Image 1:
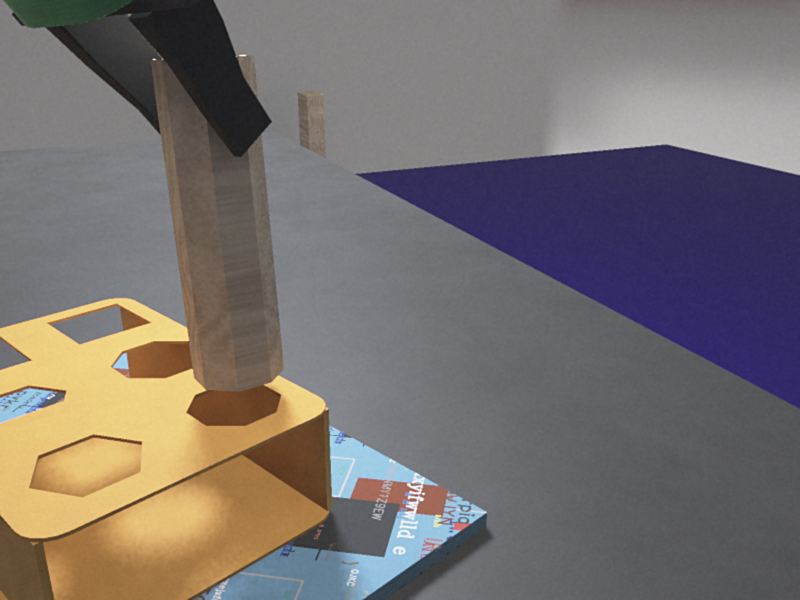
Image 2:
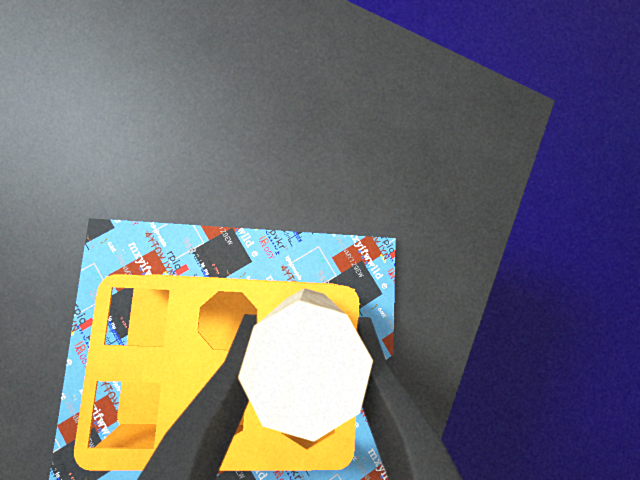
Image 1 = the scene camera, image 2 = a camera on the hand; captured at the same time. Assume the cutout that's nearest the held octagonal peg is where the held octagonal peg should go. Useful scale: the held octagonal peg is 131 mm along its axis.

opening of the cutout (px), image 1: [234, 403]
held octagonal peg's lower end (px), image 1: [239, 373]
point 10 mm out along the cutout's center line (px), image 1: [232, 382]
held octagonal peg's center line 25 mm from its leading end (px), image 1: [233, 319]
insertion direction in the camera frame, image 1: [0.00, 0.93, 0.37]
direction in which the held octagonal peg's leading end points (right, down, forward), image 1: [0.04, 0.95, 0.31]
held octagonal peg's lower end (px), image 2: [307, 315]
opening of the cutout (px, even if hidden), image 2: [314, 323]
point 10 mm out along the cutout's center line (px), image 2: [315, 326]
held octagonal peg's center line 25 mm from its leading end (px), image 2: [307, 320]
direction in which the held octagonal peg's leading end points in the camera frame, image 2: [-0.02, 0.14, 0.99]
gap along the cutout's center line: 10 mm
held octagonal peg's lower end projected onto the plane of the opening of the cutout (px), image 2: [306, 313]
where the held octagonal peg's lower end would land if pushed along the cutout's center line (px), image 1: [241, 393]
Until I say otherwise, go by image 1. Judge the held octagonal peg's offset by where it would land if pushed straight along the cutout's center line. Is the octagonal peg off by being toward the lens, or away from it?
Away from the lens, 9 mm.
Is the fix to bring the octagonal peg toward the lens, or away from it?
Toward the lens, 9 mm.
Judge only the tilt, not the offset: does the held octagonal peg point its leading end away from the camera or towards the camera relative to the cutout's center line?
towards
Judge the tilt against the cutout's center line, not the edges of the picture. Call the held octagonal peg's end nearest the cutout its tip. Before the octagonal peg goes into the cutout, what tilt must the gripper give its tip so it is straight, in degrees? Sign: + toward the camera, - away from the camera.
-4°
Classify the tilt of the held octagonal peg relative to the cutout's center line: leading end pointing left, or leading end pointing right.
right
